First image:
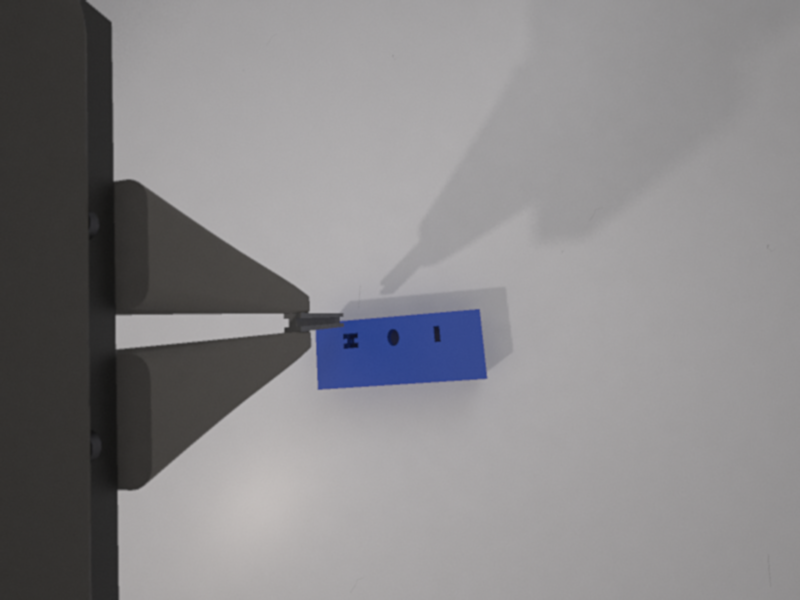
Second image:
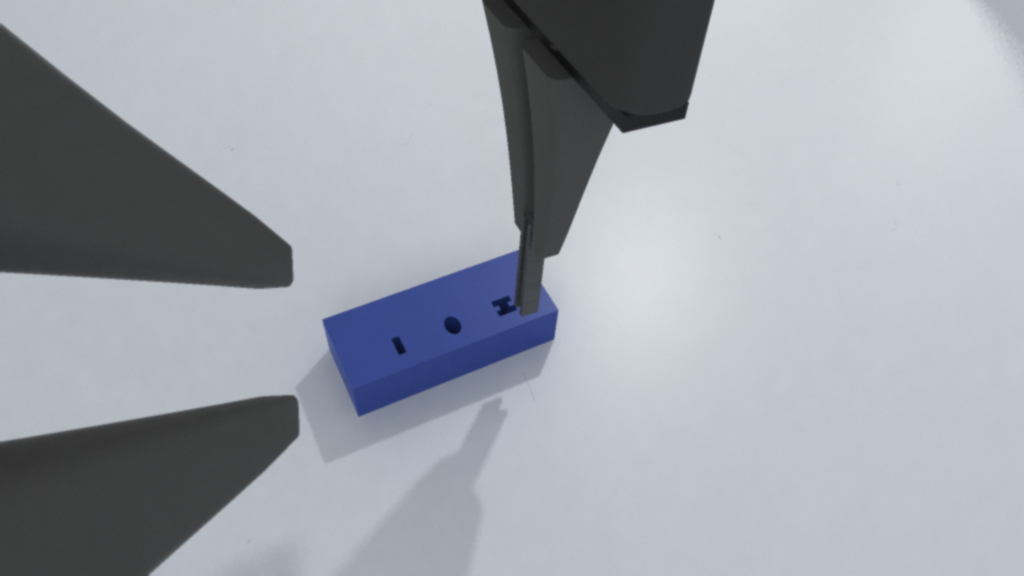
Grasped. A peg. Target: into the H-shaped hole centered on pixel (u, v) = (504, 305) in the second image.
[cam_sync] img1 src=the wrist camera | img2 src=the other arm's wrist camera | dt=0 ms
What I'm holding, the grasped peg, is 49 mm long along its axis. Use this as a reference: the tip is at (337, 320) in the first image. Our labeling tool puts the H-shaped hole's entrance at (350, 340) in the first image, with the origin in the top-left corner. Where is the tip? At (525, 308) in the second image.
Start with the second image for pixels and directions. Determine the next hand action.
Swing the peg's tail end 6.3° to the near side, pivoting on its tip. Shift the peg 9 mm left and 8 mm to the far side. Then push it straight in.
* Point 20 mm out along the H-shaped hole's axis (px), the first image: (340, 340)
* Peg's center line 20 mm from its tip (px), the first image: (322, 321)
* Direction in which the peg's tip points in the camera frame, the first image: [0.18, 0.04, 0.98]
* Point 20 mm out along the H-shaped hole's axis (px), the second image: (505, 276)
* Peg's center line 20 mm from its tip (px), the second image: (529, 273)
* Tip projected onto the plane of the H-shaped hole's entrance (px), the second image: (524, 321)
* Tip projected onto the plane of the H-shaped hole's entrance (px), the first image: (342, 321)
